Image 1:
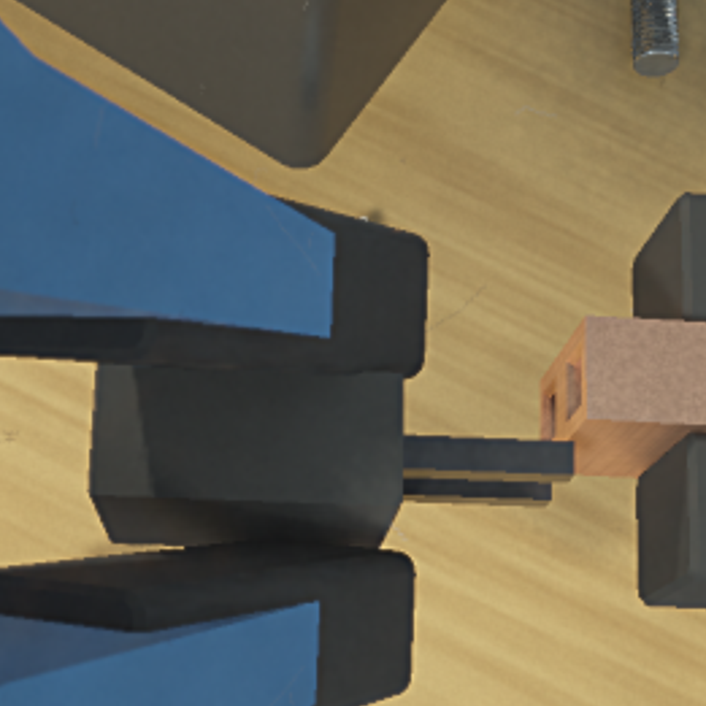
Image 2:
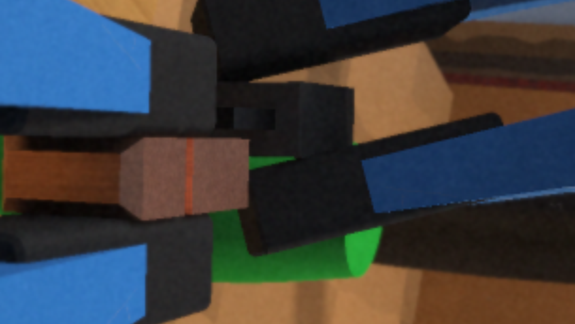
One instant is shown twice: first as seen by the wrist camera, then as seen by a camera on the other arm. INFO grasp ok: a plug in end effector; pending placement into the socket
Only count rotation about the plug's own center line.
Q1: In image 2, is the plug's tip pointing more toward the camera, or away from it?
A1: toward
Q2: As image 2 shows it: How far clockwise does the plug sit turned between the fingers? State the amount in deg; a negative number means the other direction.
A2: +16
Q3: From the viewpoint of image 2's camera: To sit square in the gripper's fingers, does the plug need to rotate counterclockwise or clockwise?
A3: counterclockwise
